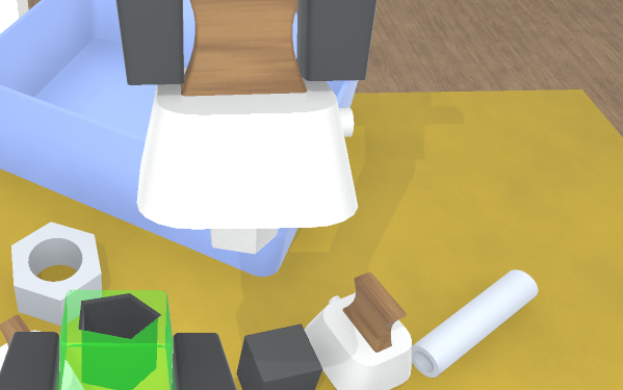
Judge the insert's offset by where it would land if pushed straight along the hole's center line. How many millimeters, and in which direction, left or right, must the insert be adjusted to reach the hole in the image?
23 mm, left
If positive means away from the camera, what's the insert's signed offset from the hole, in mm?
+5 mm
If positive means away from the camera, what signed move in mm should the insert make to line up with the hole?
-5 mm
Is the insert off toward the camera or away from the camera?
away from the camera
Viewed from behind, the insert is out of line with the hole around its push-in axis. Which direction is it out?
Clockwise
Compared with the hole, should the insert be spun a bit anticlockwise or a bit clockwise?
anticlockwise
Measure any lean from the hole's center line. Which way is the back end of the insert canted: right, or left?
It's canted left.
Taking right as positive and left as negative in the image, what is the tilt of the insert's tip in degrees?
3°
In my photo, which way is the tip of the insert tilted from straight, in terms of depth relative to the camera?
Away from the camera
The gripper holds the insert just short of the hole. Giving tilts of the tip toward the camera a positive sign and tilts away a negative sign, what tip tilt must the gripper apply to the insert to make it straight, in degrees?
+6°
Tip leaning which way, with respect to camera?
Away from the camera.
